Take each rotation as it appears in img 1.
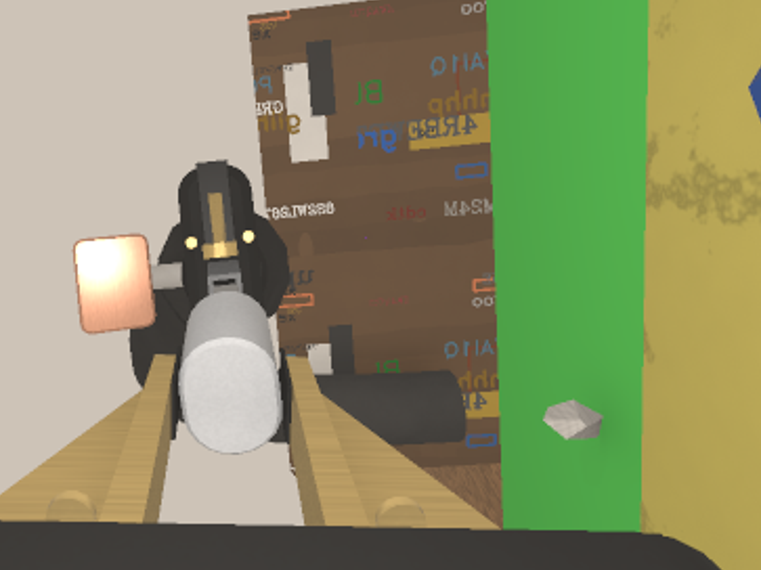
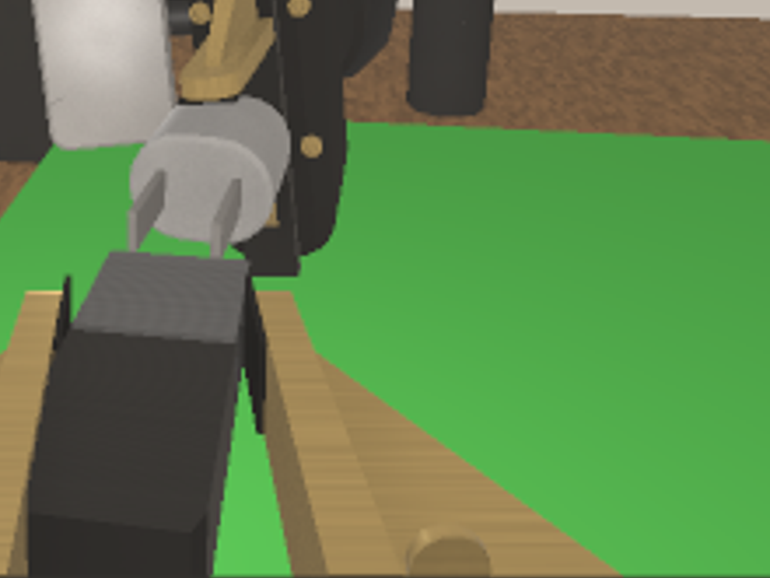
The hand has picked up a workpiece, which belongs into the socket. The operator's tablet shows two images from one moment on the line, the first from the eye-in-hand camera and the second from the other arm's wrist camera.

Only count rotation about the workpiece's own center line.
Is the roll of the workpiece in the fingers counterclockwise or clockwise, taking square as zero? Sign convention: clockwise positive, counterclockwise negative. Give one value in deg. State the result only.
-8

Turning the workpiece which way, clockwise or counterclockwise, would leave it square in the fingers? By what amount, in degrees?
8° clockwise
